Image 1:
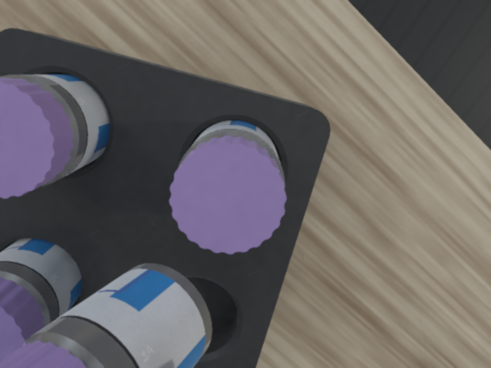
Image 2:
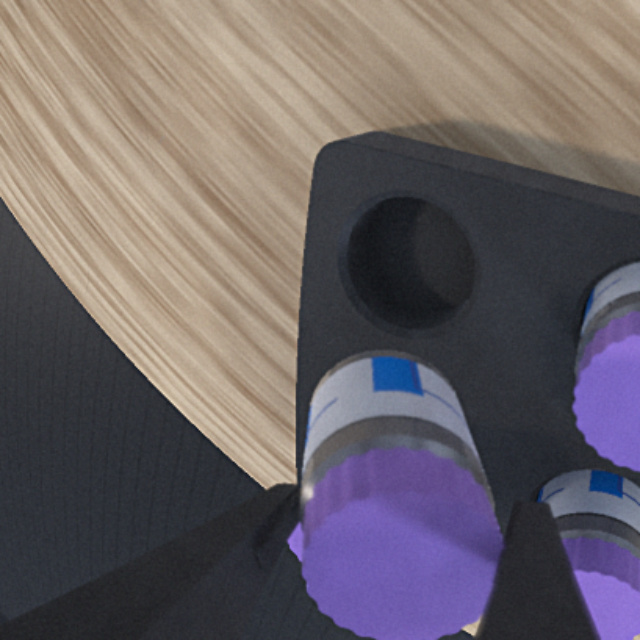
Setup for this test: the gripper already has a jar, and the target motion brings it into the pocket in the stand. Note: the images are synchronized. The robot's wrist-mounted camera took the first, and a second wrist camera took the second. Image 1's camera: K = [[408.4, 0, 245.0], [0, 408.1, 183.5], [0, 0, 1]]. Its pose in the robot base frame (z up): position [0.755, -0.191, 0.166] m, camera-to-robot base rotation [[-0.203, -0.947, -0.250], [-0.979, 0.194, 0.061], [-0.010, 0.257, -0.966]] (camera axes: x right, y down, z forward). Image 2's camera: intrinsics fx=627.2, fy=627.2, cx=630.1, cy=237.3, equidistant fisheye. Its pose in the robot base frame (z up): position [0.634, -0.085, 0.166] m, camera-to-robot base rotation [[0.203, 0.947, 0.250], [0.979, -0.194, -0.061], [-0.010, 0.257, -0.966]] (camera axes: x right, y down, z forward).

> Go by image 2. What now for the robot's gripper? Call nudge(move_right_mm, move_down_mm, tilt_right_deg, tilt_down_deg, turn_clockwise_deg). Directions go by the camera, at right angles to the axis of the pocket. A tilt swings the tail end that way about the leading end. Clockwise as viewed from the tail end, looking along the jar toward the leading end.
nudge(-3.0, -24.1, -24, 1, 0)
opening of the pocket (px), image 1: (193, 320)
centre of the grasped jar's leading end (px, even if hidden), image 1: (167, 310)
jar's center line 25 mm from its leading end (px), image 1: (110, 362)
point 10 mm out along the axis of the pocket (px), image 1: (189, 335)
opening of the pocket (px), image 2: (406, 267)
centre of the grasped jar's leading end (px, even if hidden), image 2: (385, 416)
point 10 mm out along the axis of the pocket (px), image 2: (391, 280)
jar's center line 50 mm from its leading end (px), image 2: (406, 568)
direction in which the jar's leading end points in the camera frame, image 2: [-0.40, -0.21, 0.89]
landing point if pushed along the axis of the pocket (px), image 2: (427, 355)
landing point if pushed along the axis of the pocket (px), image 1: (183, 264)
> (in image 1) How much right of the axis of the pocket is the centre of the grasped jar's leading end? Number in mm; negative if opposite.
-9.6
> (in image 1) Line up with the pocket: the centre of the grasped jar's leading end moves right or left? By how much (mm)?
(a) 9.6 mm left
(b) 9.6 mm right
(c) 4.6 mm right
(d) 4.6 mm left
b
